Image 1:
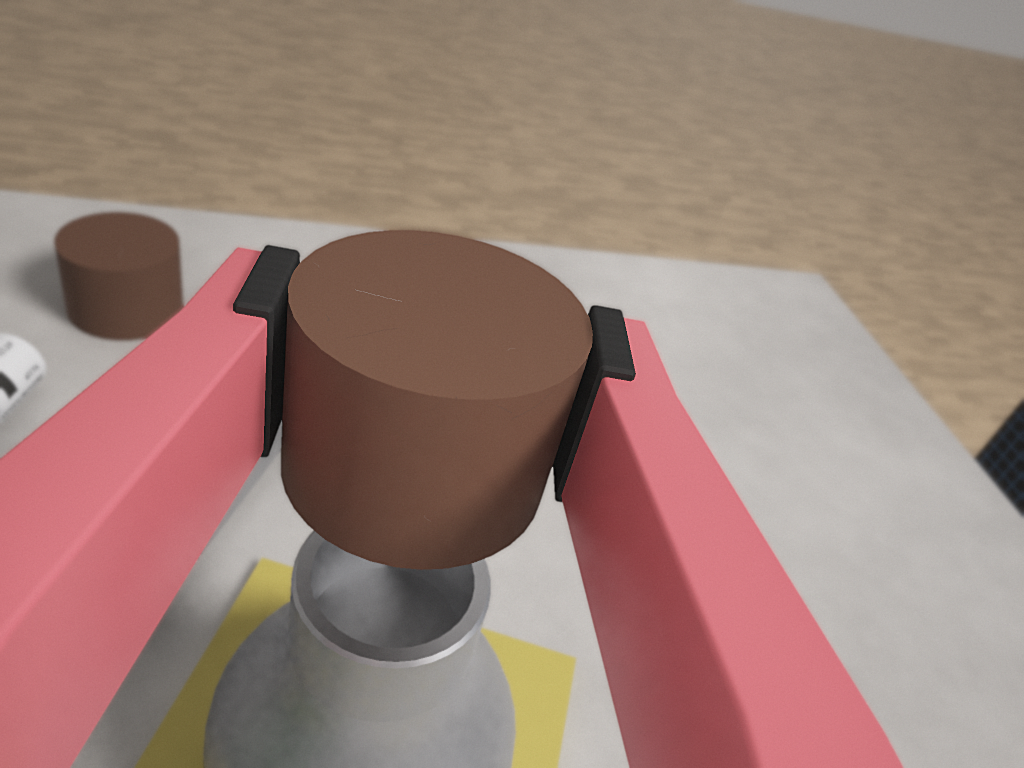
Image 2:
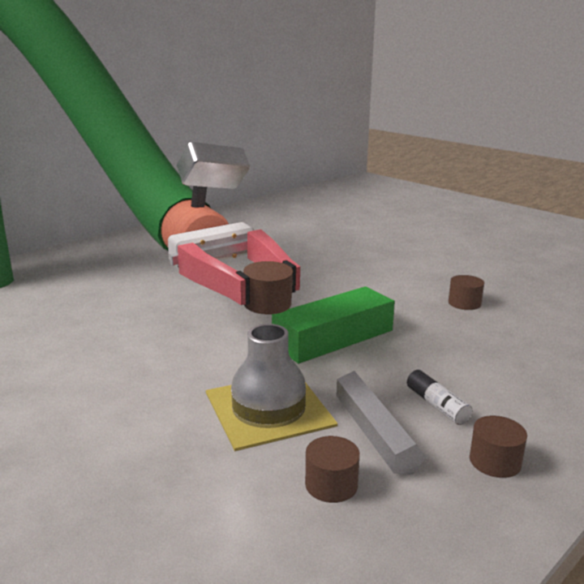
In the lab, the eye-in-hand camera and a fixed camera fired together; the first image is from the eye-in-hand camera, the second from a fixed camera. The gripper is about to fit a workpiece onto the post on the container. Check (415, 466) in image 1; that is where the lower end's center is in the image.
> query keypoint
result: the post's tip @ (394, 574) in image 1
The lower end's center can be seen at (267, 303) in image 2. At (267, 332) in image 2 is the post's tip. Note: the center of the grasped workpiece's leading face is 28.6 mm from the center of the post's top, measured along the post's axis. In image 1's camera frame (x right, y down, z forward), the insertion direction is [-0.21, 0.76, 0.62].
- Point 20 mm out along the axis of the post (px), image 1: (408, 502)
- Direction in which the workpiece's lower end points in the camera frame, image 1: [-0.21, 0.78, 0.59]
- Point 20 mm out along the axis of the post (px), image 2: (267, 312)
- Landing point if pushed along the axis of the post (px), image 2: (267, 332)
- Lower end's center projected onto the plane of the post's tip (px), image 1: (394, 574)
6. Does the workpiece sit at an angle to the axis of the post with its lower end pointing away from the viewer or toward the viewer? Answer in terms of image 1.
Toward
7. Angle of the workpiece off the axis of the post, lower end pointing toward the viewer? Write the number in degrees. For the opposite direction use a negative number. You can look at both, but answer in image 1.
2
